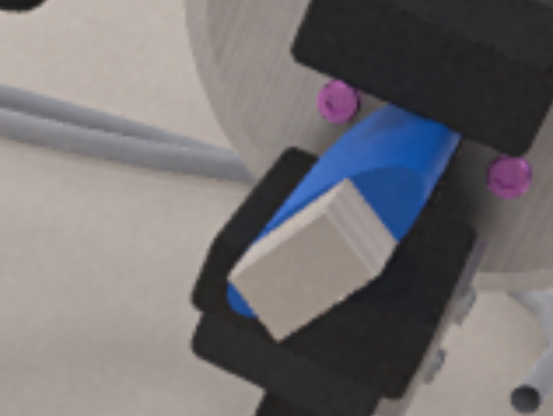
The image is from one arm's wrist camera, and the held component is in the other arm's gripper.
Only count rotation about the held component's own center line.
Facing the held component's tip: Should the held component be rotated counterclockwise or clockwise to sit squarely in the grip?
Counterclockwise
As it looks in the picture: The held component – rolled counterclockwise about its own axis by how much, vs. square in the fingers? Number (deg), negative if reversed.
-29
